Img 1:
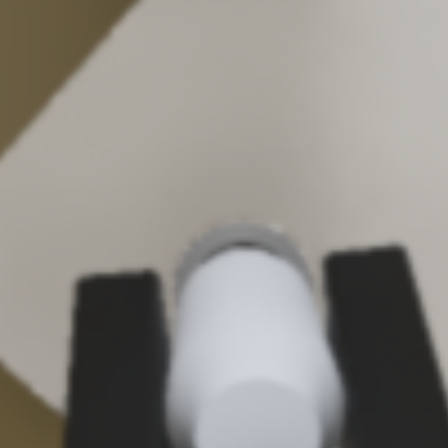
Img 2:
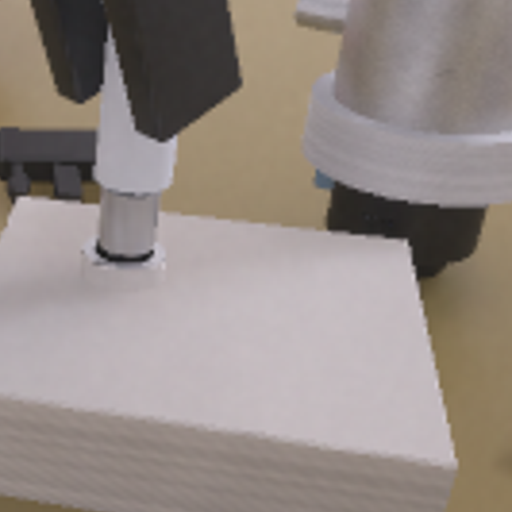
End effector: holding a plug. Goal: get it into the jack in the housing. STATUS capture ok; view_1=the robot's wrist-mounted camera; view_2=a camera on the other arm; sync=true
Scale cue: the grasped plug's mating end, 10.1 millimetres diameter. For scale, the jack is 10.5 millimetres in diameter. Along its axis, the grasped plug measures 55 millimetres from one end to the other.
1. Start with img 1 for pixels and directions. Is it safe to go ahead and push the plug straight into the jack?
Yes. It's lined up and straight, so guide it straight in.
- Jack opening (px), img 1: (243, 291)
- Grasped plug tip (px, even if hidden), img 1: (243, 290)
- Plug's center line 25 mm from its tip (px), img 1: (248, 343)
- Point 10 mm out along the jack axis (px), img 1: (245, 310)
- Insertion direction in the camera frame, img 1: [0.00, 0.05, 1.00]
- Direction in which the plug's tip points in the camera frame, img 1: [0.00, 0.05, 1.00]
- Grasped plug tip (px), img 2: (124, 249)
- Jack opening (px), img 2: (124, 250)
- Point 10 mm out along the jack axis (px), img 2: (129, 199)
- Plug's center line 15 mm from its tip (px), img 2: (133, 172)
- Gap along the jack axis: 0.0 cm
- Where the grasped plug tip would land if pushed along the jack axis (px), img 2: (124, 250)
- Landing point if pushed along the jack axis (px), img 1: (243, 290)
